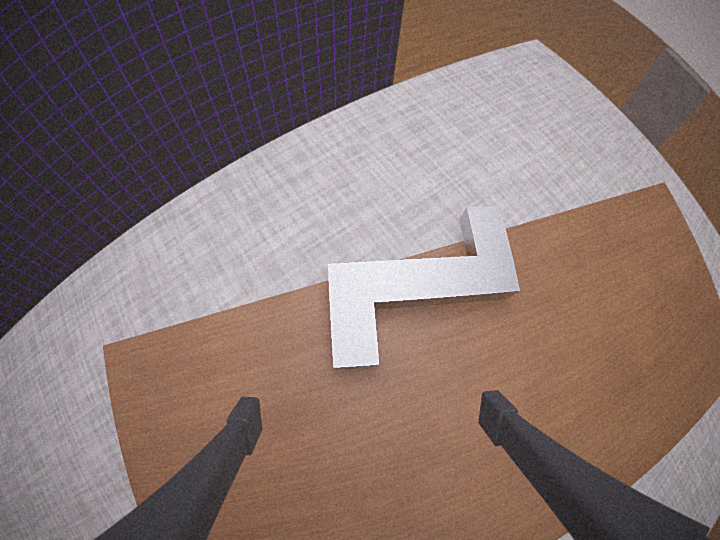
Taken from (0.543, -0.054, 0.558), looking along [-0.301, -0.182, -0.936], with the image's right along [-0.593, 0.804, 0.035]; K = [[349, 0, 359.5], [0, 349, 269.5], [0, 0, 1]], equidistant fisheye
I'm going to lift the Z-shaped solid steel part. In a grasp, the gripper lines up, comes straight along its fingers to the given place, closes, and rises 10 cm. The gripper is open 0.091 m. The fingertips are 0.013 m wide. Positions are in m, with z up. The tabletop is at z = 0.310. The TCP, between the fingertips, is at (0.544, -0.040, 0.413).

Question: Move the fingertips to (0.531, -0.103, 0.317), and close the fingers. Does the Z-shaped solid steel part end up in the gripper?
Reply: No

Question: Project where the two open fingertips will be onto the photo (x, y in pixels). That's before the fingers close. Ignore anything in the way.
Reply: (239, 335) and (366, 337)

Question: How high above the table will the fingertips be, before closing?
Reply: 0.007 m
